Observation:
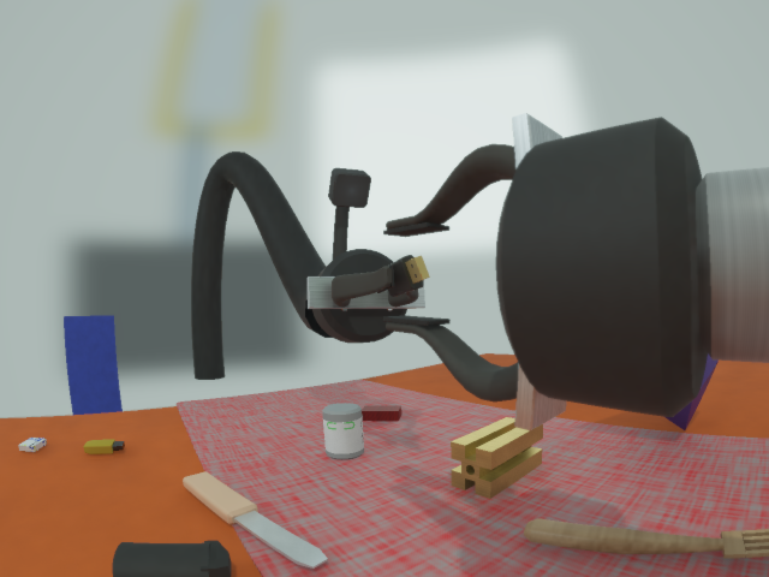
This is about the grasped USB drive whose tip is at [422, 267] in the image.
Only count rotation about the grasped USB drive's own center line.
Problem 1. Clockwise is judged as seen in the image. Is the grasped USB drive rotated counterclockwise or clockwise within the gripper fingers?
Counterclockwise
